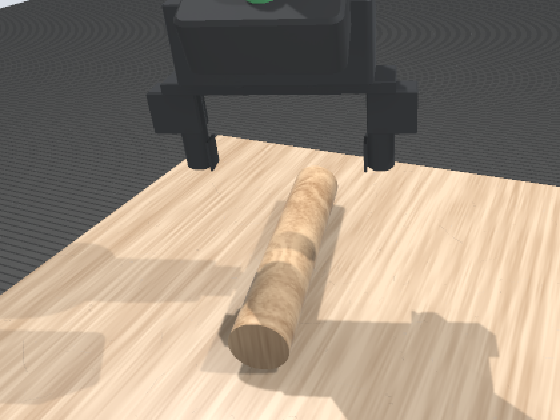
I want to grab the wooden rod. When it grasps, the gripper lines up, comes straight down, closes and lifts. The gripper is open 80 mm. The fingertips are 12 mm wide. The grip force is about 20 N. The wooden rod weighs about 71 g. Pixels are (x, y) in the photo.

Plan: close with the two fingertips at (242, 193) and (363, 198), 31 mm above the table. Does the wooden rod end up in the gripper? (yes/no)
no
